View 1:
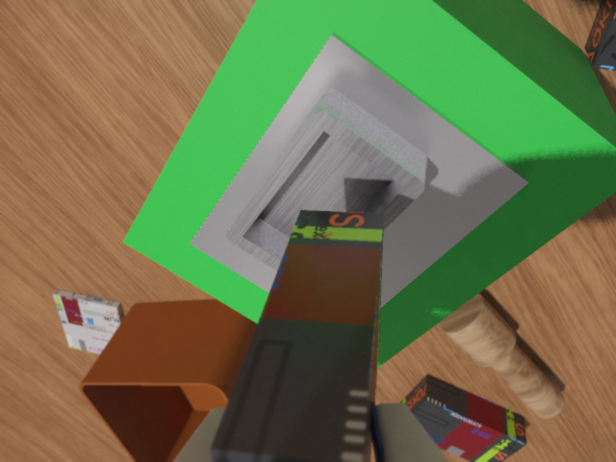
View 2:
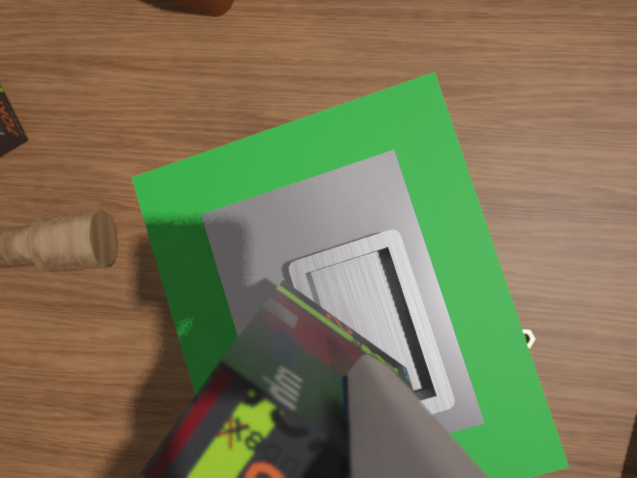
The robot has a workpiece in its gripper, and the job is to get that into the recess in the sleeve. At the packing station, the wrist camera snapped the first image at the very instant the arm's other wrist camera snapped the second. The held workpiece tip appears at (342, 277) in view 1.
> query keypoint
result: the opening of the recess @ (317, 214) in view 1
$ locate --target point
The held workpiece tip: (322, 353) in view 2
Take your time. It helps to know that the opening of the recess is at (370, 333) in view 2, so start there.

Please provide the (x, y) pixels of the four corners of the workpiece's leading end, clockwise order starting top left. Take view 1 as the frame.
(304, 211), (381, 214), (377, 336), (309, 331)

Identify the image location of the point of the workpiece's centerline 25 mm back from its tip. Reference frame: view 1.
(332, 330)

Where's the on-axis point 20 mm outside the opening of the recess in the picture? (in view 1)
(304, 252)

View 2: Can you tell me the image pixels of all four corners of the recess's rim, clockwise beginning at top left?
(305, 273), (388, 246), (437, 396), (351, 420)

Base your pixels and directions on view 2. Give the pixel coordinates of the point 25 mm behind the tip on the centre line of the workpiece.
(317, 380)

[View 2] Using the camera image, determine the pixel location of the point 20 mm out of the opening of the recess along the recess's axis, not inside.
(367, 341)

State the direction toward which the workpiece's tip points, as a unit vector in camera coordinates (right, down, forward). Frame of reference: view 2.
[0.05, -0.09, 1.00]

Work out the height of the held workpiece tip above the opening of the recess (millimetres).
19.6

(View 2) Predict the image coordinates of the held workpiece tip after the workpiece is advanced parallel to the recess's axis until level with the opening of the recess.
(329, 344)

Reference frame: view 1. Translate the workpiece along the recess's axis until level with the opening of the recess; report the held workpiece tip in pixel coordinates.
(352, 238)

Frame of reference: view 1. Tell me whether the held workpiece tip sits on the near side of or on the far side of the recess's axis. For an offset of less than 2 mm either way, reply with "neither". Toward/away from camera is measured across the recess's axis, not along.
Far side

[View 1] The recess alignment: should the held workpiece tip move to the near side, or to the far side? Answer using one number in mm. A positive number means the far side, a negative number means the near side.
-5.6

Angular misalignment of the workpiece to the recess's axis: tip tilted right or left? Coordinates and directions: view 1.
Left

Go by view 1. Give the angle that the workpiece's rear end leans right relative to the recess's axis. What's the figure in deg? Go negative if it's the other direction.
1.6

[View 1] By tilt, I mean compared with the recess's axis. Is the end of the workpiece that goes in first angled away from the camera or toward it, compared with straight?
away

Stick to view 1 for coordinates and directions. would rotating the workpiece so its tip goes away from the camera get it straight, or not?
no

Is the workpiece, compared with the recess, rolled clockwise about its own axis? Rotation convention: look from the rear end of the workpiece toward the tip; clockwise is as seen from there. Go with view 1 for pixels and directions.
No

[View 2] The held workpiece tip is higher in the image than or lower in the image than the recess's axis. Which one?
Lower

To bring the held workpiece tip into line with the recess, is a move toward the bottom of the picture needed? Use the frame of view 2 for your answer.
No

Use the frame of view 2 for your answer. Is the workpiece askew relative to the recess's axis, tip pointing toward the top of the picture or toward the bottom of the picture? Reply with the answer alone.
Up

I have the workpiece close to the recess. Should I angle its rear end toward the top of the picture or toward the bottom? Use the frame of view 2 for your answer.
Top

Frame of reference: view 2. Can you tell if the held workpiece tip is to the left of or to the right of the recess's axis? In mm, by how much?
14.0 mm left

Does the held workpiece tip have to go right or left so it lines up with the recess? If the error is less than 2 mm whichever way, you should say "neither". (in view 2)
Right
